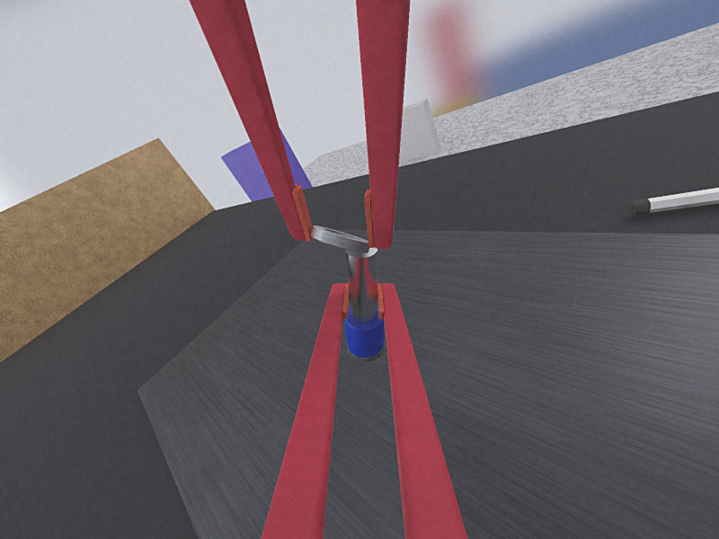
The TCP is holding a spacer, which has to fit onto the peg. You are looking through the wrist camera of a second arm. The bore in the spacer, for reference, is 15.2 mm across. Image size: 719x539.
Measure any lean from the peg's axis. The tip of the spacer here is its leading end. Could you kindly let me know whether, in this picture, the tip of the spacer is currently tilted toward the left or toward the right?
The tip is tilted toward the left.
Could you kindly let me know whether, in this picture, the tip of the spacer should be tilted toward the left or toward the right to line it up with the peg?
The tip should be tilted toward the right.
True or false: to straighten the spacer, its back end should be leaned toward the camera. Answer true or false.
true
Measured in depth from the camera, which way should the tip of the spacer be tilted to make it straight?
Away from the camera
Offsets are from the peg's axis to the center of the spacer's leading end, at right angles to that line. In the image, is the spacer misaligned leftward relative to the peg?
Yes
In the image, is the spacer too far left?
Yes
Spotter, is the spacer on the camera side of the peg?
Yes
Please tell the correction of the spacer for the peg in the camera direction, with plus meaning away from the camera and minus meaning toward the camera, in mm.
+6 mm
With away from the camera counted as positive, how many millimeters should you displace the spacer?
6 mm
